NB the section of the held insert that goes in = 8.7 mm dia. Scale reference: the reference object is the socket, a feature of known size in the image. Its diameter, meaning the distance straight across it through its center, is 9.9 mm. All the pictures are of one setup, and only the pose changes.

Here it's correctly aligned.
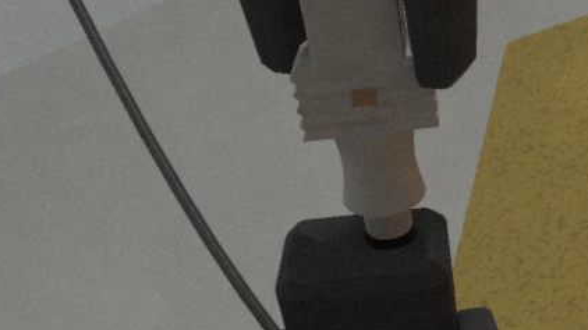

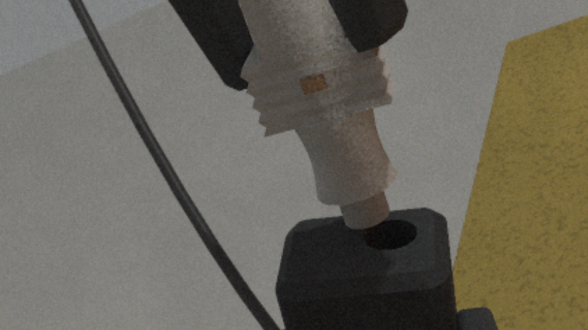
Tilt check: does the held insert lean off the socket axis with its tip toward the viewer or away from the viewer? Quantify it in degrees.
6° toward
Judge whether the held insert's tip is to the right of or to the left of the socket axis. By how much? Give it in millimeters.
4 mm left
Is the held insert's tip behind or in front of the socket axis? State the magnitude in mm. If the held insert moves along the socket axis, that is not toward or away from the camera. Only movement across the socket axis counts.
2 mm behind
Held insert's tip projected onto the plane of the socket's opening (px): (370, 230)
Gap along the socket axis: 3 mm
